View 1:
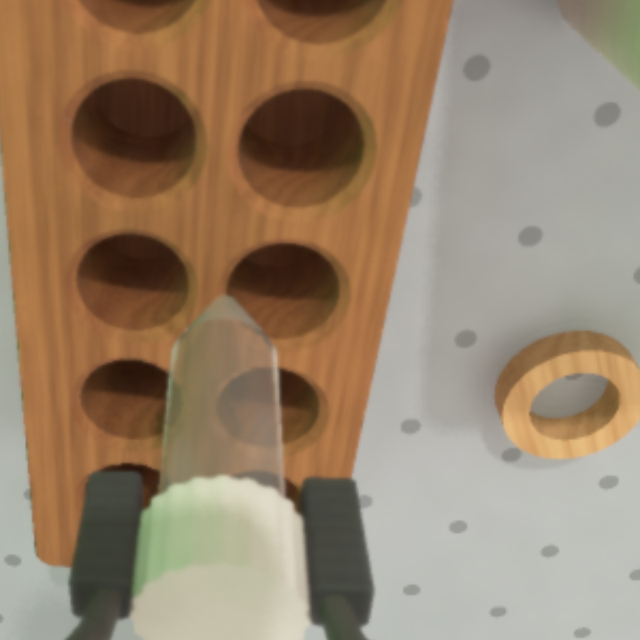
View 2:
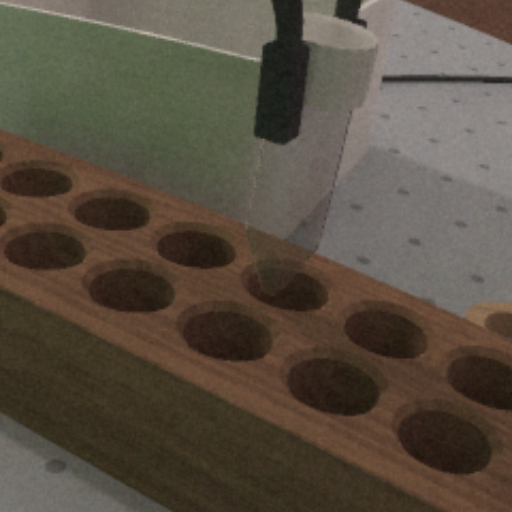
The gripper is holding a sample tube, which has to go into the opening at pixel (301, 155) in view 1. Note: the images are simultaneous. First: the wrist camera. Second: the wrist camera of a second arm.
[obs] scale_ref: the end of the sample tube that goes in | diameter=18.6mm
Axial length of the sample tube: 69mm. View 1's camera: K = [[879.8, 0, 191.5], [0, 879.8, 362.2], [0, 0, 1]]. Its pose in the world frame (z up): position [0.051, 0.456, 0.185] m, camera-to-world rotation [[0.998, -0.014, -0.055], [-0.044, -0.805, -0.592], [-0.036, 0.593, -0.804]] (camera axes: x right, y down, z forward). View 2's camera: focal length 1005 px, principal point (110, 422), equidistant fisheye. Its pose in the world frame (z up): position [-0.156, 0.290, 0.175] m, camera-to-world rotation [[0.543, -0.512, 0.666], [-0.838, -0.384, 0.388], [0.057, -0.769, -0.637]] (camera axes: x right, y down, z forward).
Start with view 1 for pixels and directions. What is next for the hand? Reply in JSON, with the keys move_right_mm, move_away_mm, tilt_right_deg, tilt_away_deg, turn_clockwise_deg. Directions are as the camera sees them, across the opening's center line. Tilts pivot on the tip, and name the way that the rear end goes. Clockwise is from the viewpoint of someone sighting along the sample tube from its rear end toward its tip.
{"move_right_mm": 15.4, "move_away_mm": -27.7, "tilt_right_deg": 0, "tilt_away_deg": -3, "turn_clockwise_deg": 0}
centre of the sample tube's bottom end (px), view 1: (224, 305)
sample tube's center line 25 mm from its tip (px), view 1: (223, 392)
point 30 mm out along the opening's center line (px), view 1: (314, 238)
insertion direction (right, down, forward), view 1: [0.04, -0.59, 0.80]
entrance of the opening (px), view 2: (197, 244)
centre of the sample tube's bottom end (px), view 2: (270, 290)
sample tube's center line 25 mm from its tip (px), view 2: (290, 204)
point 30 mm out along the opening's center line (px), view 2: (208, 144)
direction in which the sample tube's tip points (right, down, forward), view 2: [-0.10, 0.75, 0.66]
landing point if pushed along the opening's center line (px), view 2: (268, 301)
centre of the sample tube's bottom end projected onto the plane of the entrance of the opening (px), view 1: (224, 296)

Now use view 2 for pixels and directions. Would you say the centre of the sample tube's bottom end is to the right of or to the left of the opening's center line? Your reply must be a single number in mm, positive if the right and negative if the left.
20.8

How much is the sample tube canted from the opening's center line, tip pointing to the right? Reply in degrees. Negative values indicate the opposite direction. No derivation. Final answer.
-2.6

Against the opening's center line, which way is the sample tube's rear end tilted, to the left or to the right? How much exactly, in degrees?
2.6° right
